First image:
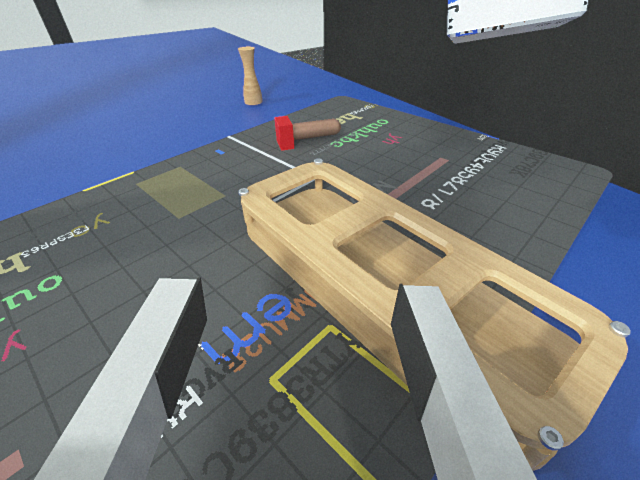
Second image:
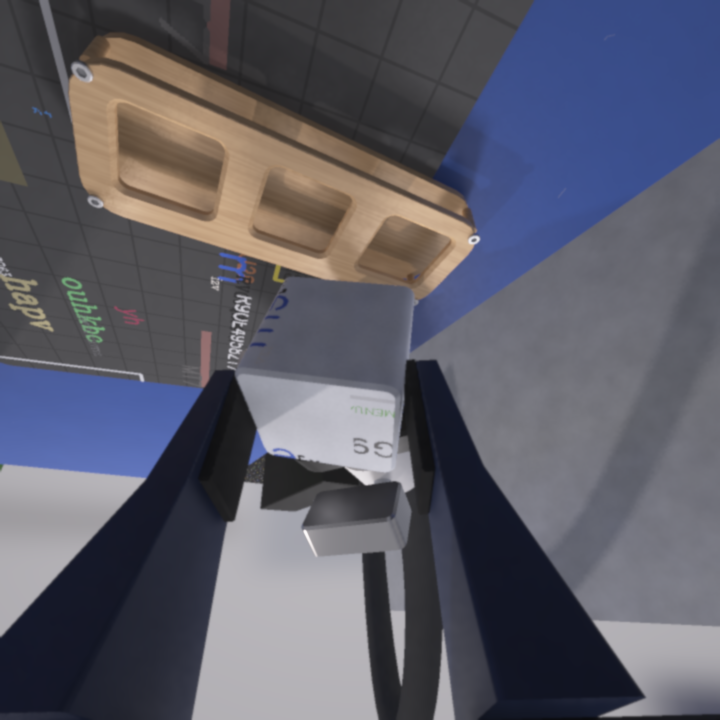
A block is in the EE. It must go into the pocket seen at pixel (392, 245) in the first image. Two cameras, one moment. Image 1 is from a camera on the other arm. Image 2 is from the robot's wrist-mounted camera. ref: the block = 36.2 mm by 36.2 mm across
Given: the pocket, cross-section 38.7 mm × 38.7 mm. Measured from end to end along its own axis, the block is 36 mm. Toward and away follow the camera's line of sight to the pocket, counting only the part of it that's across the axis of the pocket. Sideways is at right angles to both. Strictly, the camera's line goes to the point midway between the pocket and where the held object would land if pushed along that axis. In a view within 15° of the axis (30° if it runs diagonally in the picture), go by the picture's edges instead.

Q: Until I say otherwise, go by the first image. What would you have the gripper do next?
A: Swing the block's back end 11° right and 13° closer to the camera, pivoting on its leading end. Turn it 29° clockwise, as seen from its back end. Move the block 24.0 mm left and 24.2 mm closer to the camera. Then slide it straight in.
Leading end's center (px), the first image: (507, 32)
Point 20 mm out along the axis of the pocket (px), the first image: (397, 209)
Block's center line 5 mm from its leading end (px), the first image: (508, 14)
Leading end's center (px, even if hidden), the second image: (350, 329)
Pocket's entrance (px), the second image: (300, 218)
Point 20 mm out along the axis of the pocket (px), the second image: (298, 248)
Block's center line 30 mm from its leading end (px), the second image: (326, 409)
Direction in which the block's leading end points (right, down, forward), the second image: [0.18, -0.71, 0.68]
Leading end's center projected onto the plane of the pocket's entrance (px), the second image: (347, 166)
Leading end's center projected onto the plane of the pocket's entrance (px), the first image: (450, 225)
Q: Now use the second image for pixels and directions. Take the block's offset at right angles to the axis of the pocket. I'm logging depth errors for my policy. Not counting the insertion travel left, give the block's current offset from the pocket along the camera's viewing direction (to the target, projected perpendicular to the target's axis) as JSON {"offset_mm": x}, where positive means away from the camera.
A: {"offset_mm": -27.9}
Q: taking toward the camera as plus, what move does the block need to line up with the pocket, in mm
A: -27.9 mm
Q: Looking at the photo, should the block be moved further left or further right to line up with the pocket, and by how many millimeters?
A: Further left, 19.6 mm
